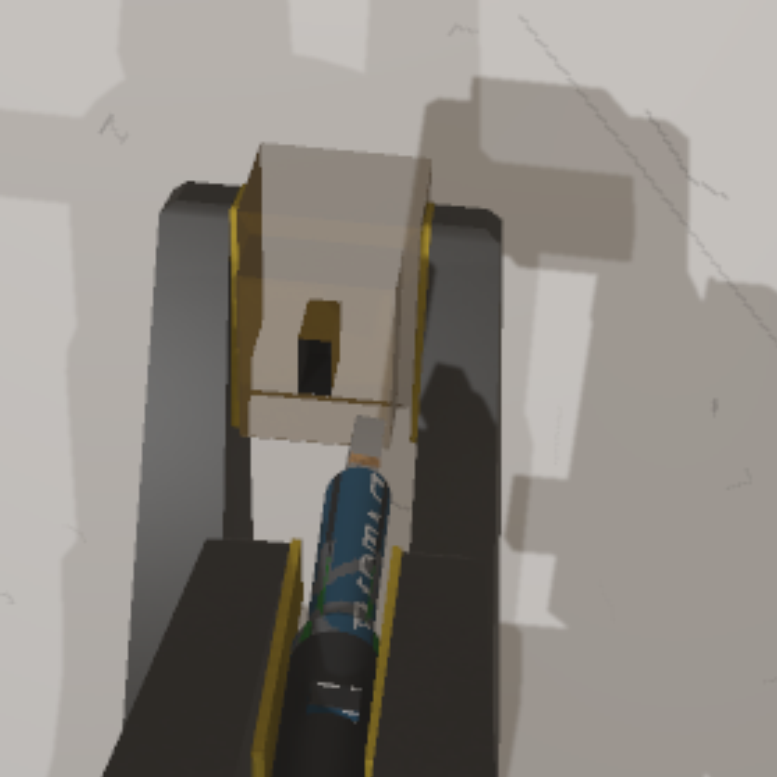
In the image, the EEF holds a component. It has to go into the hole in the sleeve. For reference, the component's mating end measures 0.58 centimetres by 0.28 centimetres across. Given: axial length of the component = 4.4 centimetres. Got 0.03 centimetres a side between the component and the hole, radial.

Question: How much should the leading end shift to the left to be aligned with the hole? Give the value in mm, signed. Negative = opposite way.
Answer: 6.3

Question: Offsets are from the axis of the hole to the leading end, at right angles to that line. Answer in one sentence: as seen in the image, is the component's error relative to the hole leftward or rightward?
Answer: Its error is rightward.

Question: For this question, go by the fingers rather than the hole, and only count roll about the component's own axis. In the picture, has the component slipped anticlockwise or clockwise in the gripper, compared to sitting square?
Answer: clockwise

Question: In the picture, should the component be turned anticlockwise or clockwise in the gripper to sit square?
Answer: anticlockwise

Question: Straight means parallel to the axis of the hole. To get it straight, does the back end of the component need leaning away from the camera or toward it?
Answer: Toward the camera

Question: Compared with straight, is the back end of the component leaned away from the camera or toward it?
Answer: Away from the camera

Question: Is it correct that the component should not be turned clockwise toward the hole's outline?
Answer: Yes

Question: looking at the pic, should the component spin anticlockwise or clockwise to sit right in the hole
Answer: anticlockwise

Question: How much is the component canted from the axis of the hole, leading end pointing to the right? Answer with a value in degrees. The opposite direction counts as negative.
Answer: -2

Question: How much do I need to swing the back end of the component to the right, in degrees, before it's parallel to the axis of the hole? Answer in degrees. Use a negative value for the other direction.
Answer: -2

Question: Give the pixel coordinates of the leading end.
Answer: (366, 437)

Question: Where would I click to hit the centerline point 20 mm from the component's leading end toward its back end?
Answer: (344, 598)

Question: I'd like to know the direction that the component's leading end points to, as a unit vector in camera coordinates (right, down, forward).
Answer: [0.03, -0.78, 0.63]

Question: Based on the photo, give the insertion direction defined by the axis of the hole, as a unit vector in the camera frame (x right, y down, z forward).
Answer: [0.03, -0.64, 0.77]

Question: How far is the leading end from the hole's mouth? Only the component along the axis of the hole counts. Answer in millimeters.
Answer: 11.5 mm

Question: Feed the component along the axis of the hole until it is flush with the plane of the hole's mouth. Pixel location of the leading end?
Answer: (378, 373)

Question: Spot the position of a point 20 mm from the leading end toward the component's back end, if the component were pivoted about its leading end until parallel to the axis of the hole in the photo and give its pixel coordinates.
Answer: (342, 565)

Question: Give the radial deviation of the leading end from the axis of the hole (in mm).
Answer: 6.3
